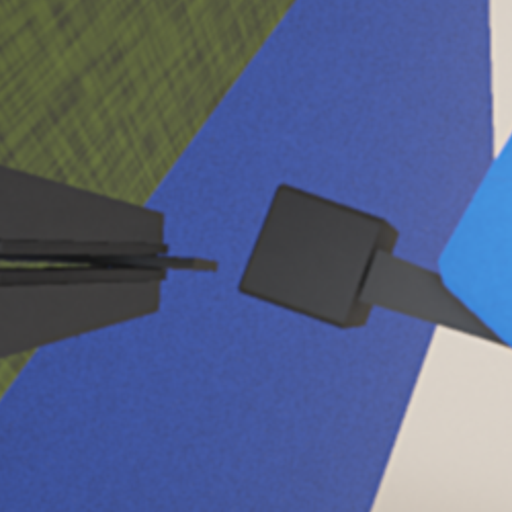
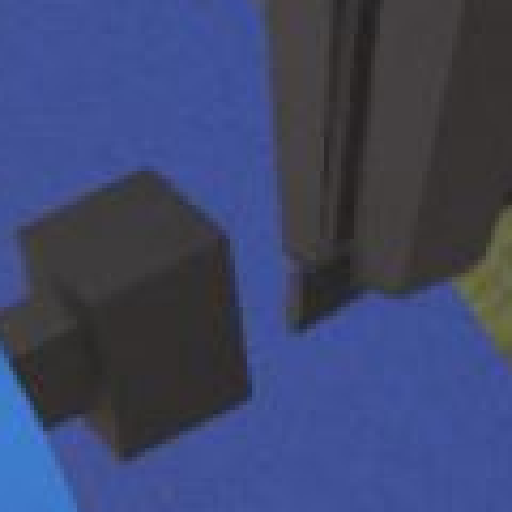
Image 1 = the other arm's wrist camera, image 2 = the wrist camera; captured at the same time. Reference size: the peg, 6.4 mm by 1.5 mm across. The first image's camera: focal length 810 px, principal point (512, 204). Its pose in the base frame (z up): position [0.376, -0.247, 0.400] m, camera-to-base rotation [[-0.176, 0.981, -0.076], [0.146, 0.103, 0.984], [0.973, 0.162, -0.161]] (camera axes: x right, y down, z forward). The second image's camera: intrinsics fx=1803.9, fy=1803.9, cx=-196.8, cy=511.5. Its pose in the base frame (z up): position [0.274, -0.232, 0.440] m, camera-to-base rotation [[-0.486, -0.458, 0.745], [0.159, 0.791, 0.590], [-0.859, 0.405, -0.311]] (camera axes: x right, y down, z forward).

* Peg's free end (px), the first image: (206, 264)
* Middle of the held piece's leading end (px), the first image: (277, 242)
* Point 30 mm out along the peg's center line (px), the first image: (417, 274)
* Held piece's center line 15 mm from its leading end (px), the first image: (393, 283)
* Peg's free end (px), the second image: (293, 304)
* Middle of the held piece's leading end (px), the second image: (201, 282)
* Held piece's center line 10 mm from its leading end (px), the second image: (96, 335)
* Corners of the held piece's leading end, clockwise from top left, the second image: (145, 160), (231, 234), (255, 403), (175, 324)
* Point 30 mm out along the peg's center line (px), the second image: (52, 448)
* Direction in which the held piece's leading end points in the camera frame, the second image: [0.89, -0.45, 0.09]
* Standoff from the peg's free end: 15.0 mm
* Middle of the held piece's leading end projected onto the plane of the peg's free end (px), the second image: (322, 213)
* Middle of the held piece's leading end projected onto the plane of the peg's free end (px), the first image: (164, 237)
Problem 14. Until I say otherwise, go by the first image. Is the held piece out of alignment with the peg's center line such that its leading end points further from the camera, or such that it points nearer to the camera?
Nearer
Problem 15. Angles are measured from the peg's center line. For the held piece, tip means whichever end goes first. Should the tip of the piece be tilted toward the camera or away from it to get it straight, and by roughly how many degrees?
Away from the camera, 10°
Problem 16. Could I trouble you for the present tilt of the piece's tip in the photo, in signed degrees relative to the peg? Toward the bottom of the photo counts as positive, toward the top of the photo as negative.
-17°
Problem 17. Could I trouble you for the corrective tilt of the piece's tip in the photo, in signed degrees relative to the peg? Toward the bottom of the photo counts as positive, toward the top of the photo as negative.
+17°
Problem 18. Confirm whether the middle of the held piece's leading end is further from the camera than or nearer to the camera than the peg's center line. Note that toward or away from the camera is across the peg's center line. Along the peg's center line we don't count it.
Nearer
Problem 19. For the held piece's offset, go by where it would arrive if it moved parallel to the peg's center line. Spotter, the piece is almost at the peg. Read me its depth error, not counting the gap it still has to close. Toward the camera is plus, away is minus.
+10.2 mm
